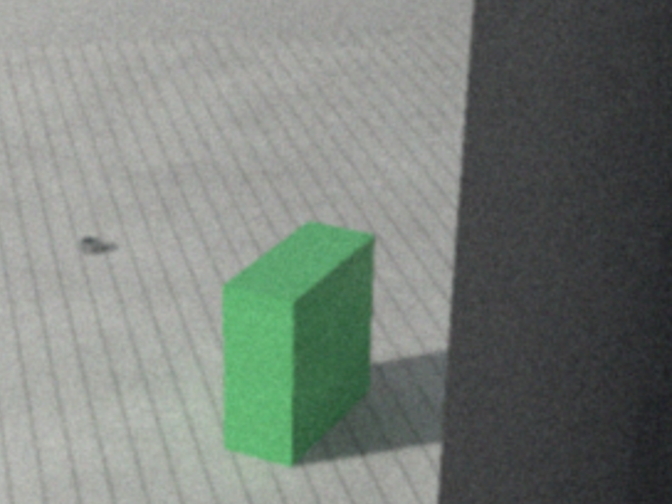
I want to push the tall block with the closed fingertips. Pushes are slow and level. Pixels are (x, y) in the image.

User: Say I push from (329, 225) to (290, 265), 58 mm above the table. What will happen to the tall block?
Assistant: It slides, and turns counterclockwise by about 10° (seen from above).
